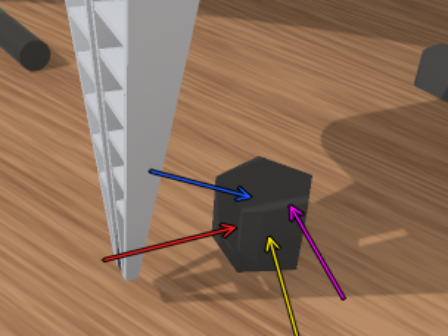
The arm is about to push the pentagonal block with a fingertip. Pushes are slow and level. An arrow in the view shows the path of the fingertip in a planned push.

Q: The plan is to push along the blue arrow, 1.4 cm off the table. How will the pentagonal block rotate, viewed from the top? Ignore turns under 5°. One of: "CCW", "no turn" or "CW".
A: CW
